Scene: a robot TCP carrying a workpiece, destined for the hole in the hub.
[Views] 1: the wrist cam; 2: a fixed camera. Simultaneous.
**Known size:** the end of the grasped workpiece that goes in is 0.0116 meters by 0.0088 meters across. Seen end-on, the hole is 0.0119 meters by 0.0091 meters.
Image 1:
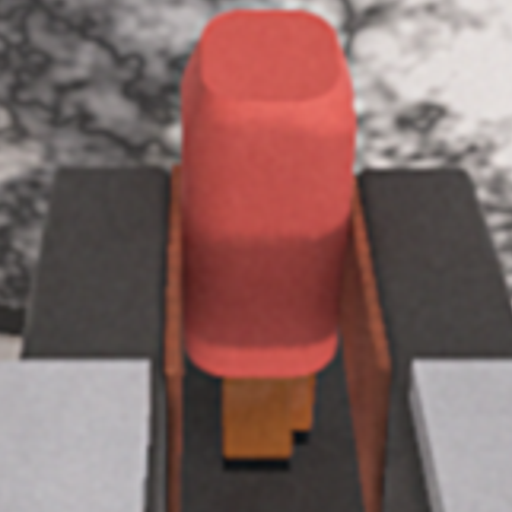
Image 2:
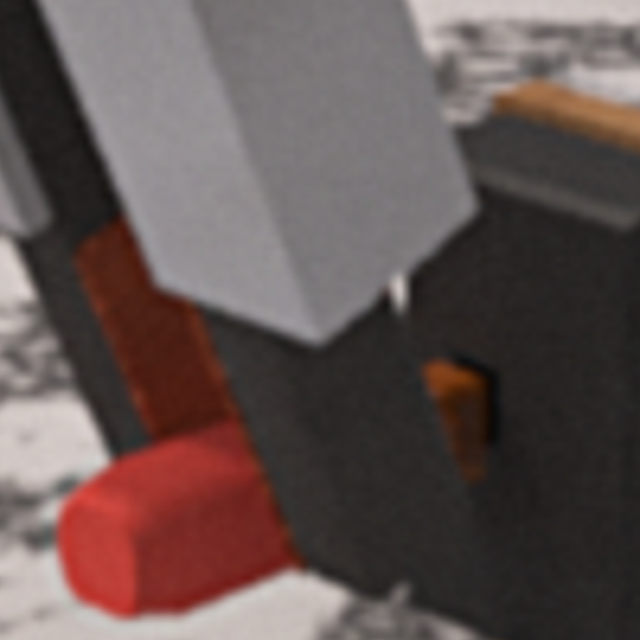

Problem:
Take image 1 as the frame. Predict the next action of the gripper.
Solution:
It's lined up and straight, so push it straight in.
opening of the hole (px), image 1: [255, 423]
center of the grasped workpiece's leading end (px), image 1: [255, 410]
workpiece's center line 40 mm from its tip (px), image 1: [266, 138]
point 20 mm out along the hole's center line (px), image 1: [260, 302]
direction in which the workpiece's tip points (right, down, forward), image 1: [0.00, 0.67, 0.74]
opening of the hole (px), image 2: [476, 413]
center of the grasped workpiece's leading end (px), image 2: [461, 419]
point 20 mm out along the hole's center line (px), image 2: [340, 465]
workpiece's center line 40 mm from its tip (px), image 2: [174, 529]
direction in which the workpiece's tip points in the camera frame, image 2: [0.59, -0.29, 0.75]
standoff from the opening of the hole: 2.3 mm
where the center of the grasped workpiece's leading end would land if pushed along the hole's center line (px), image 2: [476, 413]
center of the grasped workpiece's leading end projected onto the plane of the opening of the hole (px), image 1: [255, 423]
